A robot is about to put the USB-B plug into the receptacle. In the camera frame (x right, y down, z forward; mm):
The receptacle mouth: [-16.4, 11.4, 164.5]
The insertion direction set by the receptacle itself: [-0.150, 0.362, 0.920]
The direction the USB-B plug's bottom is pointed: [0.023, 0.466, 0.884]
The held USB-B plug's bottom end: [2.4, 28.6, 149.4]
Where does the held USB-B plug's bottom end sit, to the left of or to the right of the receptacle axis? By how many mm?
right, 17 mm
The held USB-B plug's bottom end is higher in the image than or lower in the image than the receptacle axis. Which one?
lower
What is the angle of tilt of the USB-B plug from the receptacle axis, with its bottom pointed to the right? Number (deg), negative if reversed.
10
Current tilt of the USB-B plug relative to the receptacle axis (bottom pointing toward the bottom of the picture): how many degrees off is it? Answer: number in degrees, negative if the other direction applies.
6
